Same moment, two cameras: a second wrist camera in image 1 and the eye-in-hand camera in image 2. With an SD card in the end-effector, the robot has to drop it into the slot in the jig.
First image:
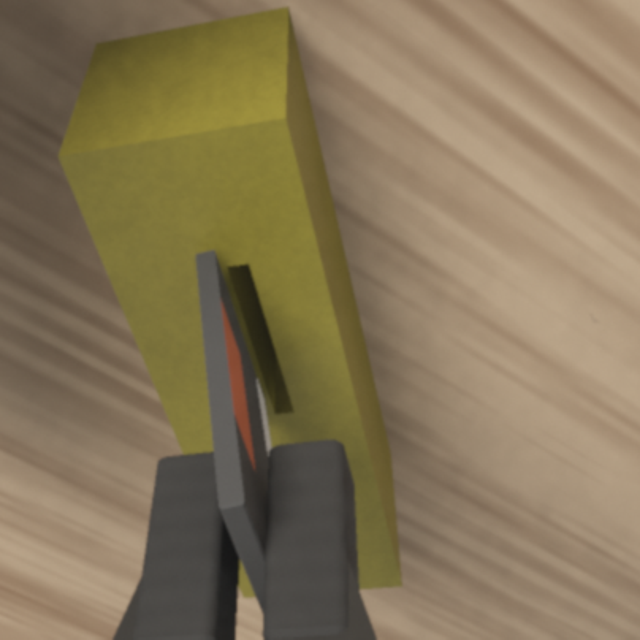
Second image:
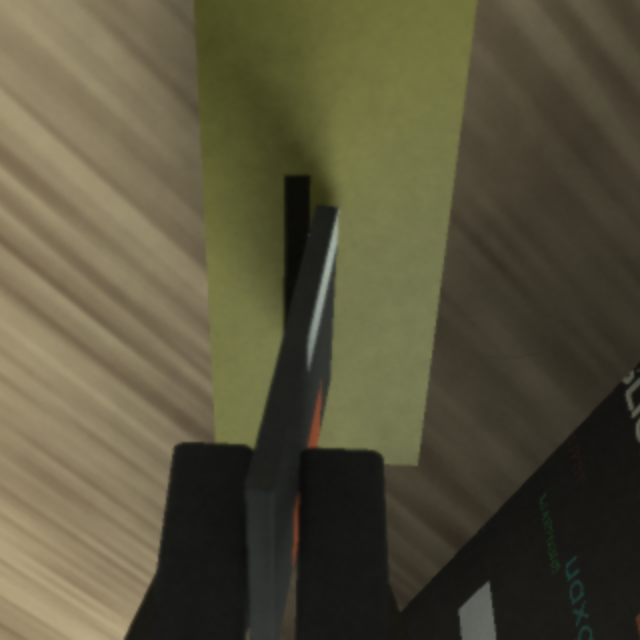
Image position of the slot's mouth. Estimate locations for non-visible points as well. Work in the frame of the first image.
(262, 343)
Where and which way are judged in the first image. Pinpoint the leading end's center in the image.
(231, 330)
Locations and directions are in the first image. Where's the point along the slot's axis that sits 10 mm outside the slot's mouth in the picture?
(259, 413)
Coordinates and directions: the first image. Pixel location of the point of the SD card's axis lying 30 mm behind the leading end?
(262, 568)
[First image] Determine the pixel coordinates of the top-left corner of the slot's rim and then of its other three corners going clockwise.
(226, 266), (248, 263), (294, 412), (274, 414)
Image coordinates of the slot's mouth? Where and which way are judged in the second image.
(295, 272)
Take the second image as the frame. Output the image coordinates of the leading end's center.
(324, 296)
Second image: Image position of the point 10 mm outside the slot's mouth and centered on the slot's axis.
(293, 347)
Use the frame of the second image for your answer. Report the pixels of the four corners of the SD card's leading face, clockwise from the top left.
(316, 202), (339, 205), (330, 379), (311, 376)
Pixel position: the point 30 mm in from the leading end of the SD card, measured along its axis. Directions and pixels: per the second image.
(265, 561)
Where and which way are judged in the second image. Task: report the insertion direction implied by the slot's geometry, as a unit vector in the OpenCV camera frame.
[0.07, -0.60, 0.79]
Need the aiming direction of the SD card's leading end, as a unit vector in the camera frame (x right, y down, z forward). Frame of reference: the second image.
[0.22, -0.59, 0.78]
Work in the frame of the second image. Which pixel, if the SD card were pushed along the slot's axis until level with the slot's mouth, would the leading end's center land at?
(324, 294)
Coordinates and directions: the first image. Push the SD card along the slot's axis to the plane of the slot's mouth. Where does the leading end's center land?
(231, 328)
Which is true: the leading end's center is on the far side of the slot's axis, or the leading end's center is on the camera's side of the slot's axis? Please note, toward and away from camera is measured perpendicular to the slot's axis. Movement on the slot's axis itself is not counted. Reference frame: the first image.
camera's side
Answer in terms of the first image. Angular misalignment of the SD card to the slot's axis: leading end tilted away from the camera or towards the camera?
away
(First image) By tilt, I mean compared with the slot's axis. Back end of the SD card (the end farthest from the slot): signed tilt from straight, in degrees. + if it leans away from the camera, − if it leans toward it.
-2.3°
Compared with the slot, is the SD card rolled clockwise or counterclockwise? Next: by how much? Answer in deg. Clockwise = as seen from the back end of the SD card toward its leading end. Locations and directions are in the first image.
0.0°
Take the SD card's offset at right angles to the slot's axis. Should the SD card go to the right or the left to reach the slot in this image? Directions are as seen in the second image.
The left
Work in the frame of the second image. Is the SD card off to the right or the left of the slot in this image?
The right
